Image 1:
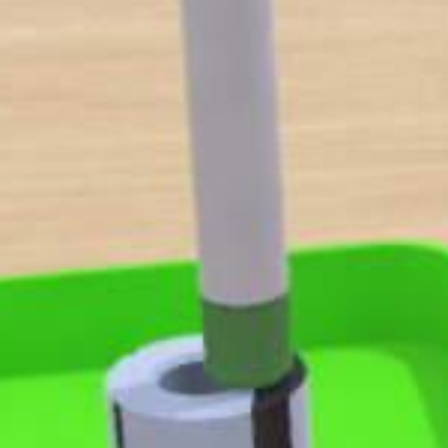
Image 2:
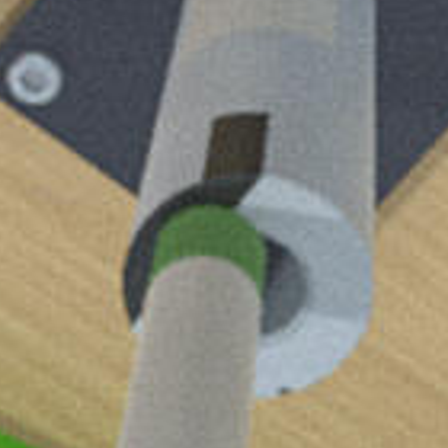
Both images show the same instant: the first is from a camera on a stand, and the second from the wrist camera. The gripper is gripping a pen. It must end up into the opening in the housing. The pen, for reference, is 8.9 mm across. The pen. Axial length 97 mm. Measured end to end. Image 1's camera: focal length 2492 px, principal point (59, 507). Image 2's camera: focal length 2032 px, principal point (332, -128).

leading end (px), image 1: (249, 374)
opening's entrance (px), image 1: (205, 372)
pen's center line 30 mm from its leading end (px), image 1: (231, 94)
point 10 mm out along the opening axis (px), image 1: (198, 282)
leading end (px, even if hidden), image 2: (211, 249)
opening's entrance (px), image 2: (247, 291)
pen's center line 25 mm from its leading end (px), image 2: (187, 416)
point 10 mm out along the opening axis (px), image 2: (239, 355)
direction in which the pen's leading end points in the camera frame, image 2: [0.01, -0.29, 0.96]
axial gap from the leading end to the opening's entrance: 0.2 mm
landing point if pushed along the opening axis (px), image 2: (211, 248)
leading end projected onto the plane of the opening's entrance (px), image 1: (249, 376)
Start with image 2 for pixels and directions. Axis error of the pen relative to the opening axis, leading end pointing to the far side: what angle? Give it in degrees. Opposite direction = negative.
1.1
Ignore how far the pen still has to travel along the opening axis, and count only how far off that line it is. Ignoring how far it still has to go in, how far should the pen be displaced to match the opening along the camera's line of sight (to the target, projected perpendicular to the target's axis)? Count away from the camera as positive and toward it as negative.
+3.5 mm
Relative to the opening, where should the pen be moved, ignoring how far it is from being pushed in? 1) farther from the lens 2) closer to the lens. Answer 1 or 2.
1
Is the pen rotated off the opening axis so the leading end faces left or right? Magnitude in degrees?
left, 0.3 degrees
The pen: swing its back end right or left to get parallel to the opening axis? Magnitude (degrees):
left, 0.3 degrees
